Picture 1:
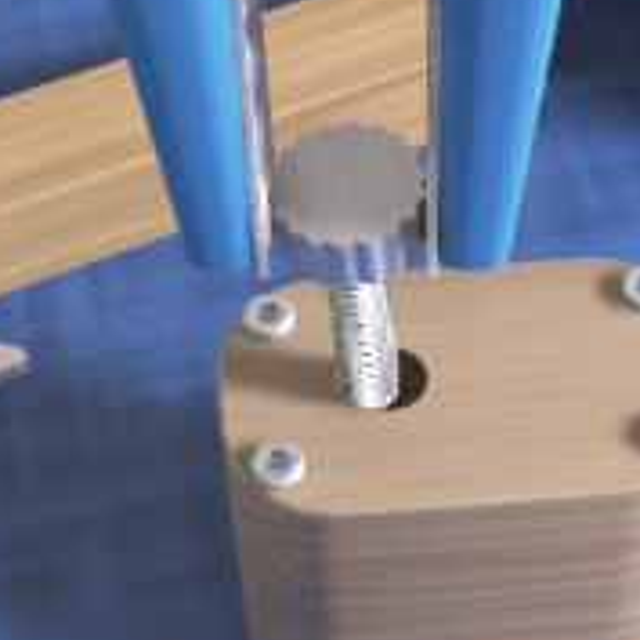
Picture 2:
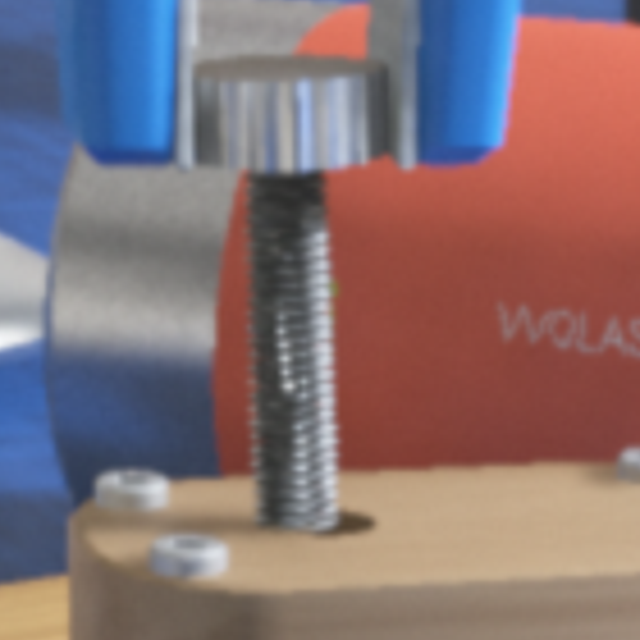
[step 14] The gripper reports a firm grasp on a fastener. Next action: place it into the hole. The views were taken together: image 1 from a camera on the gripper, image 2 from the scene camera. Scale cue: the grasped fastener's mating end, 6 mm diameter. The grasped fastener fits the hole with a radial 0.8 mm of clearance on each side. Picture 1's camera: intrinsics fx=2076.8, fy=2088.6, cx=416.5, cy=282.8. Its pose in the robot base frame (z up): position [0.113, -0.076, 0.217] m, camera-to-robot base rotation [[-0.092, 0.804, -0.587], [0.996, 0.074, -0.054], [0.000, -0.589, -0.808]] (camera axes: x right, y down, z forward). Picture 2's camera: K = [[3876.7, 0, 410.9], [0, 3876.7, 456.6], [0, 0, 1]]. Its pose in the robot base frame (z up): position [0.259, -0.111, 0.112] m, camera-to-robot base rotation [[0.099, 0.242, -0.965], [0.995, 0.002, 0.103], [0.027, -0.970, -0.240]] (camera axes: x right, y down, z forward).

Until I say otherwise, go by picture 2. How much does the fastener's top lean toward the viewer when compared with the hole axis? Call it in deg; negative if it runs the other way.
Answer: 0
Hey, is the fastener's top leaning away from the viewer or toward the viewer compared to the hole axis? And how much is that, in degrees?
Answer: 0 degrees
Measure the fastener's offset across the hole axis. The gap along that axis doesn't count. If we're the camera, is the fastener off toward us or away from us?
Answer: toward us
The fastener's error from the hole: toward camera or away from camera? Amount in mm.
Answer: Toward camera, 1.5 mm.
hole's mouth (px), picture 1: [390, 378]
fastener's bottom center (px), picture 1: [369, 386]
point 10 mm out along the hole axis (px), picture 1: [389, 321]
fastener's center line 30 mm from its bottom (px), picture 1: [348, 196]
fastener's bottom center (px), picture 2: [295, 523]
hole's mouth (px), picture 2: [322, 522]
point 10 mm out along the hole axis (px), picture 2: [326, 382]
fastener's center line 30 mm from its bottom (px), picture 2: [283, 94]
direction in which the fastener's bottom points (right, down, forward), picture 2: [0.02, 0.97, 0.23]
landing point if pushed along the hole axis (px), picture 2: [295, 527]
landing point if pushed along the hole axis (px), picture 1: [369, 388]
